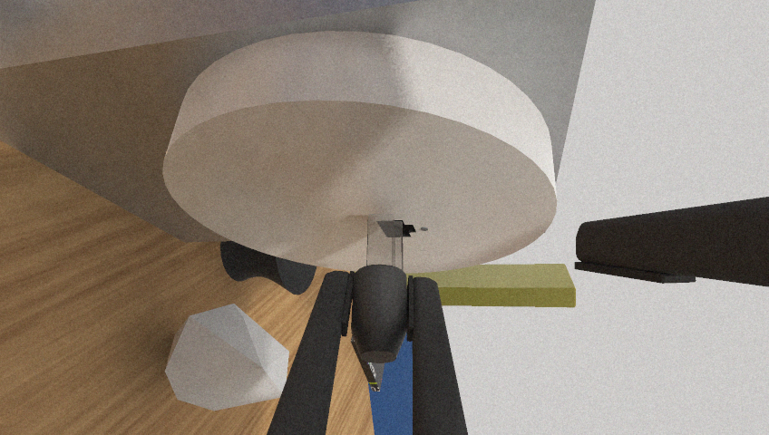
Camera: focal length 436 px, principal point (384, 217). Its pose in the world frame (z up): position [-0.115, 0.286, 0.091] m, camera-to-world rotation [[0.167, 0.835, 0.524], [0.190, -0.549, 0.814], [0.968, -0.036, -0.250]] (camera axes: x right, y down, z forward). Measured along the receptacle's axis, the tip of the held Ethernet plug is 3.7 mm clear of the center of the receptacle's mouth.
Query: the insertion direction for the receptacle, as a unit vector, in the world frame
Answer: [-0.54, 0.84, 0.00]
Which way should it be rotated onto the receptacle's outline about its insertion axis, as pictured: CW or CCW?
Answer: CCW
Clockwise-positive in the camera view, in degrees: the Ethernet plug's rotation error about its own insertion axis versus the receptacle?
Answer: 16°
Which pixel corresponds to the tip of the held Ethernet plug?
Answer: (380, 225)
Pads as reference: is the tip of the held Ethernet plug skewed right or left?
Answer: left
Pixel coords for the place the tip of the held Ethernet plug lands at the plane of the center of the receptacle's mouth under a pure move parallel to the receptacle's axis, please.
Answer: (381, 213)
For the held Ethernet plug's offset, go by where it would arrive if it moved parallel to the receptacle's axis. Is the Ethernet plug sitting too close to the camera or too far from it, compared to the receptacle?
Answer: Too close
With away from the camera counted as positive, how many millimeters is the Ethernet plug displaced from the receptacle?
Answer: -10.6 mm
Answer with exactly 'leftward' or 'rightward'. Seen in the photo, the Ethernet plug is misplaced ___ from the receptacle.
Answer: leftward
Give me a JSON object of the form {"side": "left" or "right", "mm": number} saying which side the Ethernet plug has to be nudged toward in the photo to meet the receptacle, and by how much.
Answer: {"side": "right", "mm": 3.8}
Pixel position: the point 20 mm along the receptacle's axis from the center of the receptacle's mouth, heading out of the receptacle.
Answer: (389, 298)
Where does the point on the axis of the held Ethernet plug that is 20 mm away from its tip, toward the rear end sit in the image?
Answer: (379, 297)
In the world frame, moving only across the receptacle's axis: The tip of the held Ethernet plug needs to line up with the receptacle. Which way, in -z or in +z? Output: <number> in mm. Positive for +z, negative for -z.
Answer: +0.9
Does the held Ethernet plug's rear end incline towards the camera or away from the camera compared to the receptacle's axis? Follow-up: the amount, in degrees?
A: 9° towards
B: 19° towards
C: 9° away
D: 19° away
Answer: A
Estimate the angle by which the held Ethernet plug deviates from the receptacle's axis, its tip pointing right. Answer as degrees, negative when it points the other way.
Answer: -3
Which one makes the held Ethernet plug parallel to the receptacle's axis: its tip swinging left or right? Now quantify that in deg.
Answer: 3° right
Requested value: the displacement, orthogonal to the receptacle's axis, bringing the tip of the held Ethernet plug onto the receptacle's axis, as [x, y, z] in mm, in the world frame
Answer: [9.4, 6.0, 0.9]
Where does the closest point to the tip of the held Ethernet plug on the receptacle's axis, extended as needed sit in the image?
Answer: (393, 241)
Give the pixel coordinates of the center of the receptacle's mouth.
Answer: (394, 229)
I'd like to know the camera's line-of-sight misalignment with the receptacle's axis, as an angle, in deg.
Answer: 68
